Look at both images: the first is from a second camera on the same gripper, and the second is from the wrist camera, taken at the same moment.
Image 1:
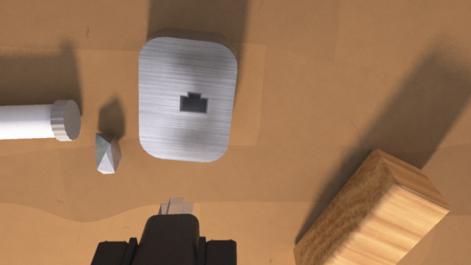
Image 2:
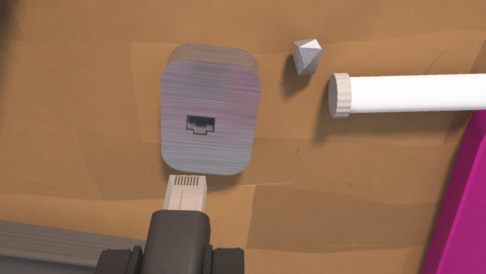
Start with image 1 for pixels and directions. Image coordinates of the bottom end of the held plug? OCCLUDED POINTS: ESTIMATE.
[177, 210]

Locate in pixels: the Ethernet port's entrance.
[193, 104]

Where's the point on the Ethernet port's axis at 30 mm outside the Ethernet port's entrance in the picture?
[187, 135]

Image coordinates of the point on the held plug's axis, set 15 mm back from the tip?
[173, 233]

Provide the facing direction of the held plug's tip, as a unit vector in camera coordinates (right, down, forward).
[-0.05, -0.28, 0.96]

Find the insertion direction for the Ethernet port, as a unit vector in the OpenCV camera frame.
[-0.02, -0.48, 0.88]

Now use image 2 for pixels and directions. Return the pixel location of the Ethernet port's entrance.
[200, 123]

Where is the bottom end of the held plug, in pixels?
[188, 180]

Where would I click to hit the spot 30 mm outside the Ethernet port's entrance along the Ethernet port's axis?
[194, 165]

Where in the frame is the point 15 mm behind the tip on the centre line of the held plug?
[182, 221]

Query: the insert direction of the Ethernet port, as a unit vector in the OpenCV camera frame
[0.00, -0.59, 0.81]

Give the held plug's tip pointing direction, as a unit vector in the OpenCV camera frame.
[0.03, -0.75, 0.66]

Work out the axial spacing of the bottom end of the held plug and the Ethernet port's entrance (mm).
57.2

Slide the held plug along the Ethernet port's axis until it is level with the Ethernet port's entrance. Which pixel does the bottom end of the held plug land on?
[202, 93]

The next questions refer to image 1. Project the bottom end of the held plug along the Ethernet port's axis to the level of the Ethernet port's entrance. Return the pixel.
[191, 134]

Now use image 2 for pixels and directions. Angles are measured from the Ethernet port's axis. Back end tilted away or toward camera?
away

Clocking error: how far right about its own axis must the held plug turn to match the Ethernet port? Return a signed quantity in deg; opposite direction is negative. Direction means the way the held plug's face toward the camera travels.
7

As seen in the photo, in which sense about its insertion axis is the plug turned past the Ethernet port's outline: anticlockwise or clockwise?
anticlockwise

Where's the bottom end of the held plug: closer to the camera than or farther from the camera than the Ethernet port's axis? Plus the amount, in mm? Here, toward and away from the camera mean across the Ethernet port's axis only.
16.4 mm closer

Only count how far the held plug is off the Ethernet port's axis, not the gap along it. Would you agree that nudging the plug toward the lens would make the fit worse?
Yes
